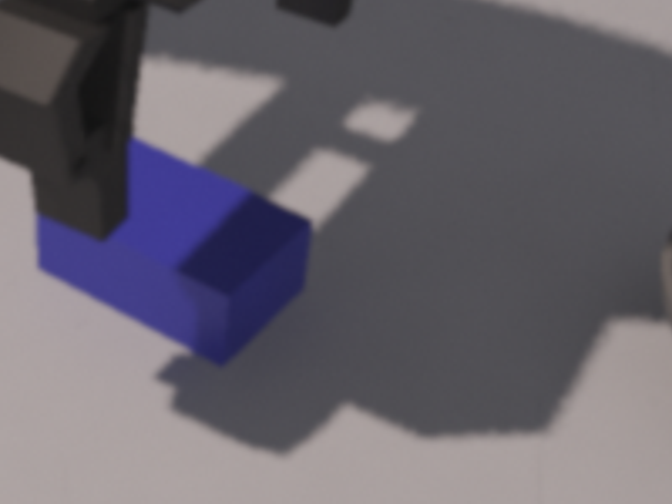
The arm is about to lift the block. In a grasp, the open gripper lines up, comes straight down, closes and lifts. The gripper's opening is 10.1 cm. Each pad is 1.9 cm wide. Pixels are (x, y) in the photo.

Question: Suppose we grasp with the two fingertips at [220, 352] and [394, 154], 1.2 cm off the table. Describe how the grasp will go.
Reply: It slips out as the fingers close.
